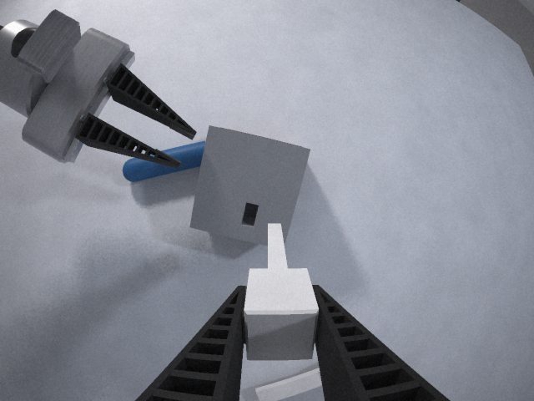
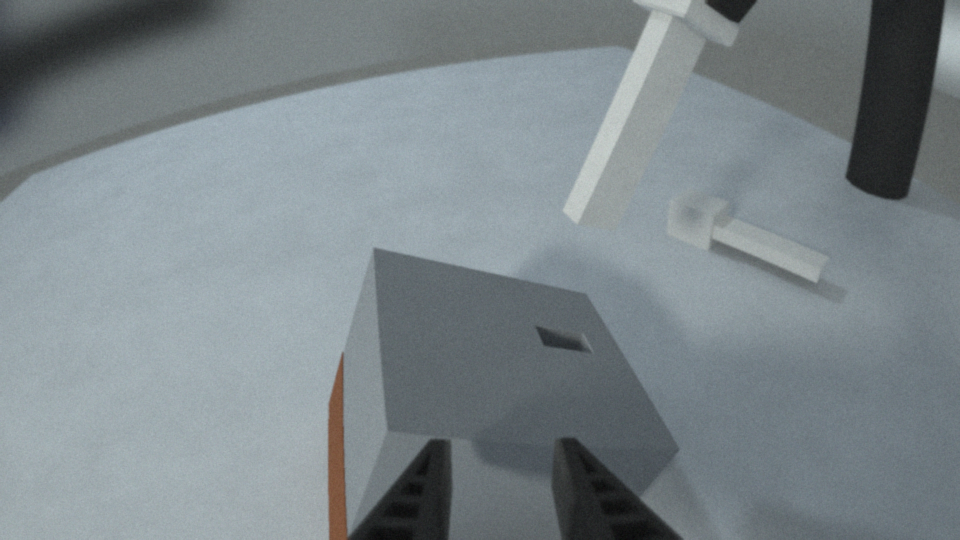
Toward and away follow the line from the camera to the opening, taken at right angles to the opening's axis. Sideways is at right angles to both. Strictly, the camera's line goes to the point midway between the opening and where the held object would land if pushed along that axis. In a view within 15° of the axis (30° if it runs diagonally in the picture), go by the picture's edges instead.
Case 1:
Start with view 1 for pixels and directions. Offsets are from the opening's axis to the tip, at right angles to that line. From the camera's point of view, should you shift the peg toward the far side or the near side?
The near side

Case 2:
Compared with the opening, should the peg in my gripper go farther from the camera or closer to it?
It should go closer to the camera.

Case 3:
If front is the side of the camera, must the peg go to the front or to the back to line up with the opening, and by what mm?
To the front, 3.1 mm.

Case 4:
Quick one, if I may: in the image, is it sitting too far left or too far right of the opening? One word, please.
right

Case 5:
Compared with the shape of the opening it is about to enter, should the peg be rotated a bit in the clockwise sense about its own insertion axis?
Yes

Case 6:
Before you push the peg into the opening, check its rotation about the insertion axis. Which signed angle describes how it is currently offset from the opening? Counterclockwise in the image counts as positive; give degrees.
+14°
